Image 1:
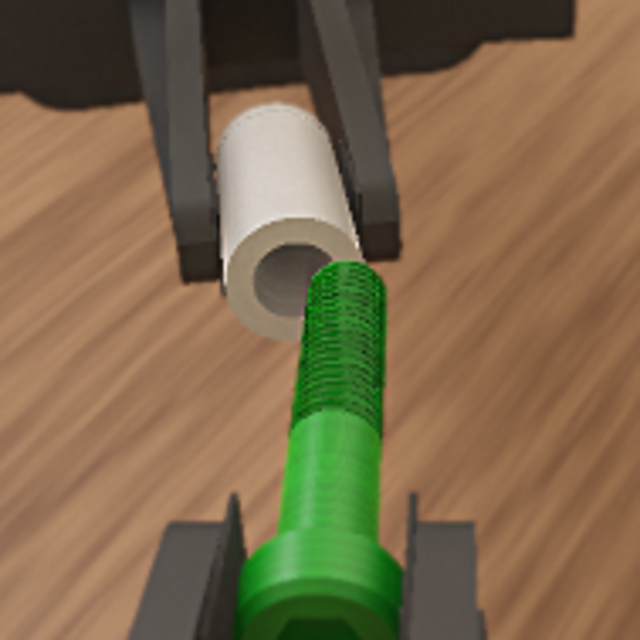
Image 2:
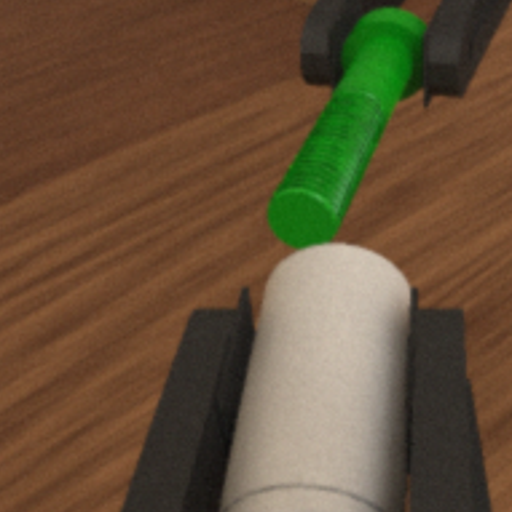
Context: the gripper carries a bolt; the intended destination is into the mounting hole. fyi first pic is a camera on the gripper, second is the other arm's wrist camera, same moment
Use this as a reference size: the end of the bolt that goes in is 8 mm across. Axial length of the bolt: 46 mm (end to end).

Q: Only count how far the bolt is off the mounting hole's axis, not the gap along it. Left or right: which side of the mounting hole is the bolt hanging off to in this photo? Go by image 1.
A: right

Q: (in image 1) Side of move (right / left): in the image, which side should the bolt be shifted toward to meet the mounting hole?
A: Left

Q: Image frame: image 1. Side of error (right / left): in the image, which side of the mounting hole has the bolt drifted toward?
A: Right

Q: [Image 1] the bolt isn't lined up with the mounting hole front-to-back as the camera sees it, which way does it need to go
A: back, away from the camera

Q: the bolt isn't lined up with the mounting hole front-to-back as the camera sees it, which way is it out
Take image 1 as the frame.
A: forward, toward the camera

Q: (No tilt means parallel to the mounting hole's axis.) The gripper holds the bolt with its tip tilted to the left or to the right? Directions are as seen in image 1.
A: The tip is tilted to the right.

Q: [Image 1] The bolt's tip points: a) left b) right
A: b

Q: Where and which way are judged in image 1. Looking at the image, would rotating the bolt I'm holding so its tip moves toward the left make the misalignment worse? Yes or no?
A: No
